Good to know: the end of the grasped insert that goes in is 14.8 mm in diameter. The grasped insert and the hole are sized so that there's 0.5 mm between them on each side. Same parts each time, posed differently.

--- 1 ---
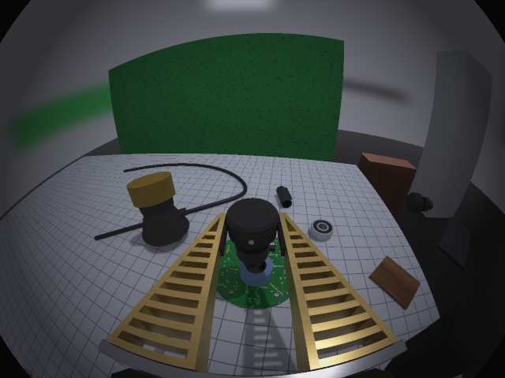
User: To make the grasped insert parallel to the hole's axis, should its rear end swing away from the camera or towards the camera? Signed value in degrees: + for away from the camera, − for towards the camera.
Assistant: 0.0

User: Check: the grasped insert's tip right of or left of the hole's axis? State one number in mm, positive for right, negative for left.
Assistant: -2.8

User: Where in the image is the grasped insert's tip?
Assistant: [252, 261]

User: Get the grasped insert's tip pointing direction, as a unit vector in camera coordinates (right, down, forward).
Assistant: [0.00, 0.85, 0.52]

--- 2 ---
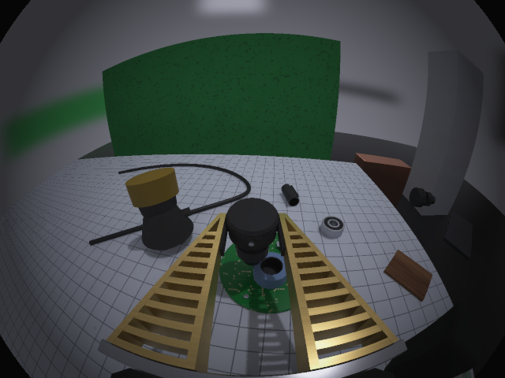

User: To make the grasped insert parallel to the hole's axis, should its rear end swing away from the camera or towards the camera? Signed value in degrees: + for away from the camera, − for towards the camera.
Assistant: 5.6

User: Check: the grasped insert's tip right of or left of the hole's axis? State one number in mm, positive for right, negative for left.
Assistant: -15.4

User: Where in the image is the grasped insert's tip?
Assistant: [252, 258]

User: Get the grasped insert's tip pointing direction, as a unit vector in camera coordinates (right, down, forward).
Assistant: [0.00, 0.81, 0.58]

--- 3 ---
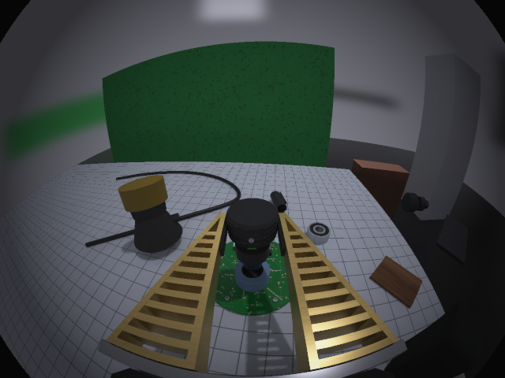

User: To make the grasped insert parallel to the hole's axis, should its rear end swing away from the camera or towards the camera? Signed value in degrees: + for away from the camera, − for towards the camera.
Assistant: 0.0

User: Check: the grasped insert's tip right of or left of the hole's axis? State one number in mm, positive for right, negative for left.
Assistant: 0.0

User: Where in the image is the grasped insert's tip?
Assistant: [252, 263]

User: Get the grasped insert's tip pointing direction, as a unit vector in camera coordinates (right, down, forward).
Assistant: [0.00, 0.88, 0.47]

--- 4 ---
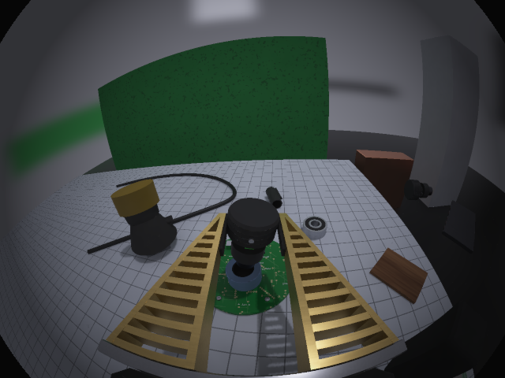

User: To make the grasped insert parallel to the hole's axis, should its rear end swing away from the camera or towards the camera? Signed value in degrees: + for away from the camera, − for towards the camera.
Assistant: 2.8

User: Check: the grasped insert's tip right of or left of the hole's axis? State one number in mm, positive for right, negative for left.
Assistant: 2.8

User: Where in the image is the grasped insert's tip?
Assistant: [245, 262]

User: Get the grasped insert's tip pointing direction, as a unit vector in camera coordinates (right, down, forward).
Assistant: [-0.13, 0.86, 0.49]

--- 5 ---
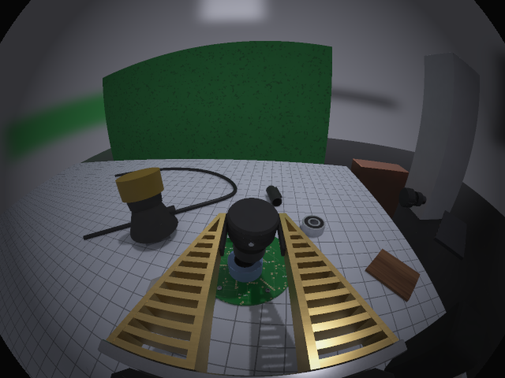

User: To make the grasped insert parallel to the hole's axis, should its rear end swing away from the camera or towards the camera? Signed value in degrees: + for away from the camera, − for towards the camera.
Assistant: 8.9

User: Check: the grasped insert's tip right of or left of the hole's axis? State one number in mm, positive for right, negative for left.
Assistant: 2.4

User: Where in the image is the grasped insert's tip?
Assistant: [248, 257]

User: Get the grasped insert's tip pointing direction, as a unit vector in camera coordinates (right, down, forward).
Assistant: [-0.08, 0.80, 0.59]

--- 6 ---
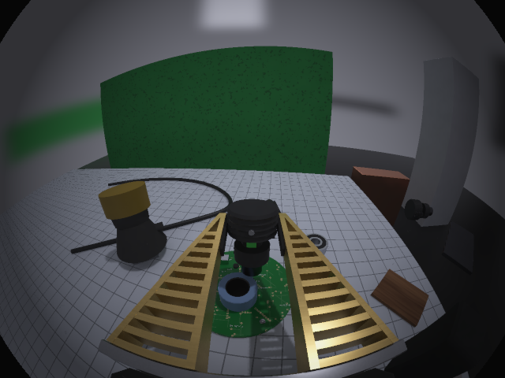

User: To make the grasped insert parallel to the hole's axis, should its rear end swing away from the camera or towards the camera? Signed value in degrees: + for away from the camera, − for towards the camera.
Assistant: -10.3

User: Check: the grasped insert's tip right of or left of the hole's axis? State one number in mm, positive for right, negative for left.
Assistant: 10.6

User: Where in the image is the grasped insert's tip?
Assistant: [251, 270]

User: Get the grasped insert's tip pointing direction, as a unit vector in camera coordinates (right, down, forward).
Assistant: [-0.01, 0.97, 0.26]
